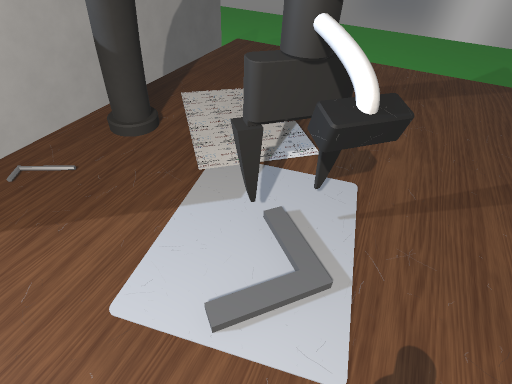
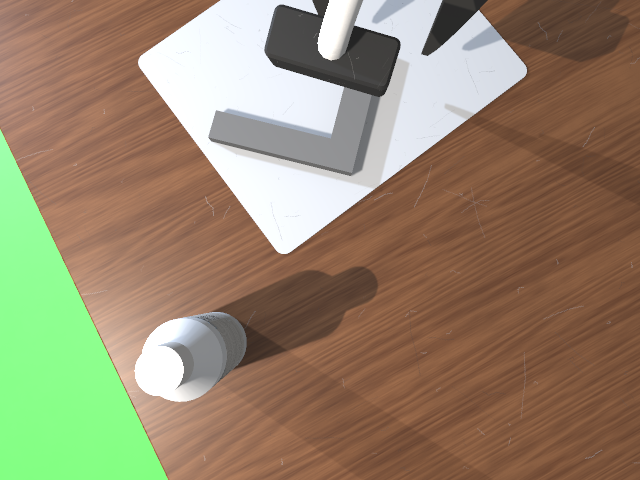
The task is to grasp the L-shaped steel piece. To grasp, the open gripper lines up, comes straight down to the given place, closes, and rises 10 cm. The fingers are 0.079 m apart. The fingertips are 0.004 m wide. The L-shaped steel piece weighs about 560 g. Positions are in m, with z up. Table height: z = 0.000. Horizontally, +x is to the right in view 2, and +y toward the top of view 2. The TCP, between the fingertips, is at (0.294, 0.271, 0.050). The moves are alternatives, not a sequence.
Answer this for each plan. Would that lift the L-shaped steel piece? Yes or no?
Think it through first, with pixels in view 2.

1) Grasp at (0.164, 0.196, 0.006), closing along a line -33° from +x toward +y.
Open fingertips: (193, 119) and (264, 165)
Their height above the table: 0.006 m
Way in: clear.
The fingers overlap it by 0.006 m from their tips.
They meet a corner or a slope.
That's too steep for friction to hold.
Answer: No

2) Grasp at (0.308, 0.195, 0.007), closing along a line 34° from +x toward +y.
Open fingertips: (351, 167) and (422, 120)
Their height above the table: 0.007 m
Way in: a finger hits the L-shaped steel piece at (353, 168).
Answer: No
